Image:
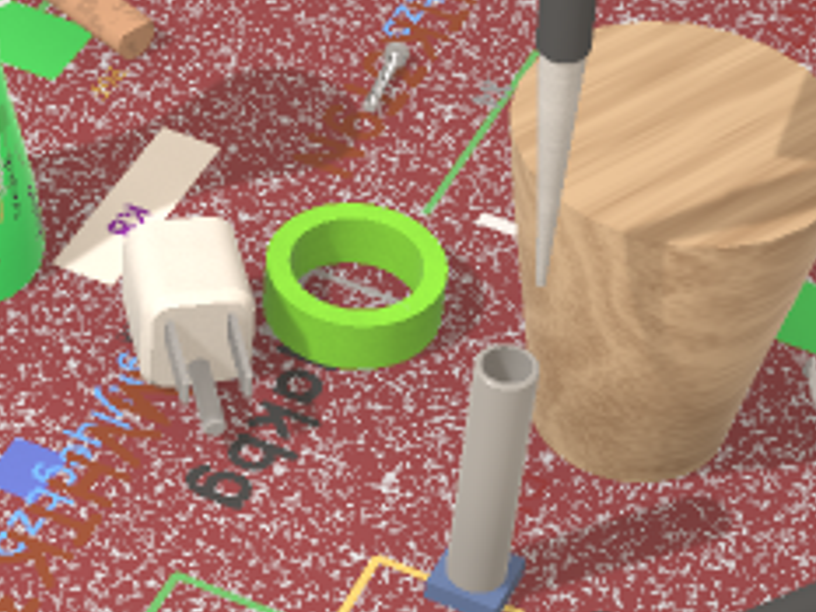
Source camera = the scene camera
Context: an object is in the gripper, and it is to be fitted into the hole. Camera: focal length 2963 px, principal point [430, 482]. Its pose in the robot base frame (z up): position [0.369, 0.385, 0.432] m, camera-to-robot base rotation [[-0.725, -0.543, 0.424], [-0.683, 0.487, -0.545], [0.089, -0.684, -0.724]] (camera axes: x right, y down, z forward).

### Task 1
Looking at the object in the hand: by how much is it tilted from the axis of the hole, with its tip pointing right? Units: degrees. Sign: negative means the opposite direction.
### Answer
3

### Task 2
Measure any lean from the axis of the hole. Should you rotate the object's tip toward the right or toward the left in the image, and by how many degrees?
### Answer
Toward the left, 3°

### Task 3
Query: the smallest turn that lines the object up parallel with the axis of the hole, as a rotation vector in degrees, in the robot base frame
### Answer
[2, -2, 0]

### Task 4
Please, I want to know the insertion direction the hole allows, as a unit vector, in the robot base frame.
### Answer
[0.00, 0.00, -1.00]

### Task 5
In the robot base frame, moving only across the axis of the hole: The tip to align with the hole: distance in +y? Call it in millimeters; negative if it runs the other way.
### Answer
11

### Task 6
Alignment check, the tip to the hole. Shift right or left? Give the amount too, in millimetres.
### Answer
Left, 4 mm

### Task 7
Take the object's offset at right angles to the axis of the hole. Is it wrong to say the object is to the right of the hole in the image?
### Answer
No

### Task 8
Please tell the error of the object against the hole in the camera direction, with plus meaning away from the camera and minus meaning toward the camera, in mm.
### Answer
+11 mm

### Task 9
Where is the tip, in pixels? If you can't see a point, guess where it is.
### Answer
[540, 284]

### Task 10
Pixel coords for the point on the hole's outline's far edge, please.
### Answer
[510, 347]

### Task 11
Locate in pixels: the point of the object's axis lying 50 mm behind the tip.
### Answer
[561, 65]

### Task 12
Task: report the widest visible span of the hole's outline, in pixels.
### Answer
52 px

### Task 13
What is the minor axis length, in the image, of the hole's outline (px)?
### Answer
36 px

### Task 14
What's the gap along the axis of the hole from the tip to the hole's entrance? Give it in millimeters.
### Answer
11 mm

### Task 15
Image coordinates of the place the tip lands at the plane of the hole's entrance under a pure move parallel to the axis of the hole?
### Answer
[534, 327]
